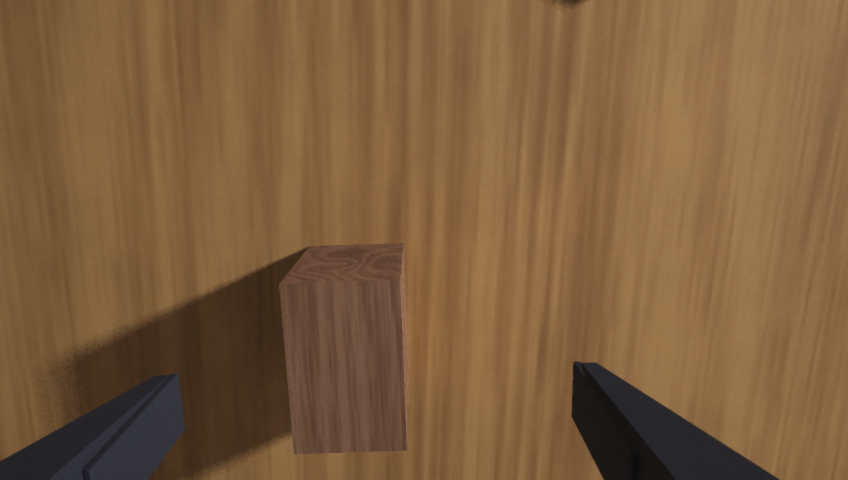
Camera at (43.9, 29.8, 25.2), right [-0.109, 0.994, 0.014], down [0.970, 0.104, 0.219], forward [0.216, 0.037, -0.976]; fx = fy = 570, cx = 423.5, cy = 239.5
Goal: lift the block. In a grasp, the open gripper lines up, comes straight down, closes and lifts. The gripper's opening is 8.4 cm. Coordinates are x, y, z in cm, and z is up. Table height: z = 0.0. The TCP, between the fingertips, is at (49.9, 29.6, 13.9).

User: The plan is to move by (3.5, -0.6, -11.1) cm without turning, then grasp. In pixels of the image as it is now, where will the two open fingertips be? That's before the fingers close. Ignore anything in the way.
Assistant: (273, 344) and (474, 338)

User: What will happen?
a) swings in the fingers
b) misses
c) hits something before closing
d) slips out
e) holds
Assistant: e

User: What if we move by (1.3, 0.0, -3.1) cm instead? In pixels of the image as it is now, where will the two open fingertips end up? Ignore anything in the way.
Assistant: (227, 387) and (533, 378)

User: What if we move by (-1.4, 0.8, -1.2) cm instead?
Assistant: (238, 322) and (601, 312)

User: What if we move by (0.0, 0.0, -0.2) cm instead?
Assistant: (185, 396) and (569, 384)

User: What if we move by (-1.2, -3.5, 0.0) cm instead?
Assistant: (12, 331) and (416, 319)
